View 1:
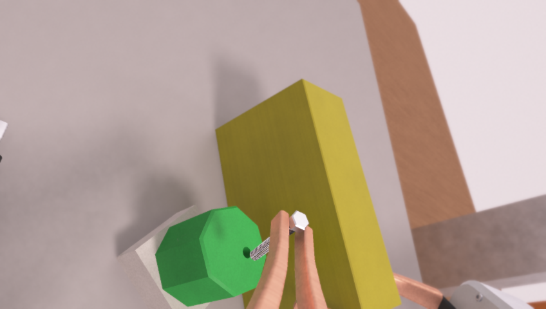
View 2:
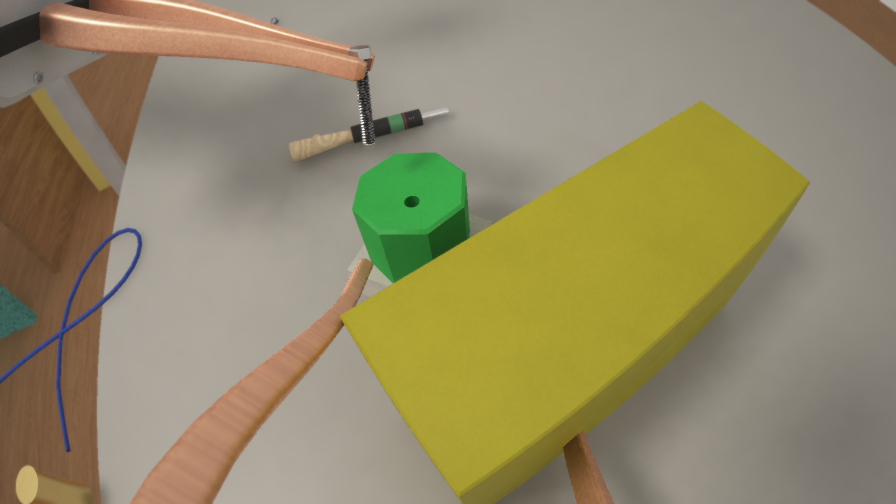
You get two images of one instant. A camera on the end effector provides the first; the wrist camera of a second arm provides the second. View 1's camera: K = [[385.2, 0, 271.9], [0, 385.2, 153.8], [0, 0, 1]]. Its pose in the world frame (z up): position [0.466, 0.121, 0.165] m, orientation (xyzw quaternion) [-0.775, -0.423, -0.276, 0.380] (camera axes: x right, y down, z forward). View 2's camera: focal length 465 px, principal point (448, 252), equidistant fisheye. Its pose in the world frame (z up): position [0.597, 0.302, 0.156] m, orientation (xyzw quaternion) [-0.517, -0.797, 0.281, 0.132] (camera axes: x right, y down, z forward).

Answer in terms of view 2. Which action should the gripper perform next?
Tilt the gripped part's back end 7° left and 16° toward the camera, pivoting on its tip. Shift the gripped part 9 mm right and 13 mm toward the camera. Then push it straight in.
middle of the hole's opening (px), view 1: (246, 252)
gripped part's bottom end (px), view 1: (254, 255)
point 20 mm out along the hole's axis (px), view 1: (281, 242)
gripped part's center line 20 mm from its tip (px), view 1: (283, 233)
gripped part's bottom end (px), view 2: (369, 143)
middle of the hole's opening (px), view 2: (411, 201)
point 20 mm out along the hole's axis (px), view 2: (402, 155)
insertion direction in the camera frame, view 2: [0.08, 0.58, 0.81]
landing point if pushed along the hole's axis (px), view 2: (379, 181)
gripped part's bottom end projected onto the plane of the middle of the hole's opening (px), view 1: (223, 264)
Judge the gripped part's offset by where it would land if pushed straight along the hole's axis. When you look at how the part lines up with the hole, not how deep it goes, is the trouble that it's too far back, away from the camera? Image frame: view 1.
No
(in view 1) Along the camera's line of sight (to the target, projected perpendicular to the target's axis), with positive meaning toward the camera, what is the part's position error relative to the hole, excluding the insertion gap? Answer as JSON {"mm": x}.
{"mm": 15}
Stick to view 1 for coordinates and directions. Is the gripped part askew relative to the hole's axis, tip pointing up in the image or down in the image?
down
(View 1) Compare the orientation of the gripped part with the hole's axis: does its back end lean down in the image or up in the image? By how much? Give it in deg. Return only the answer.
13° up
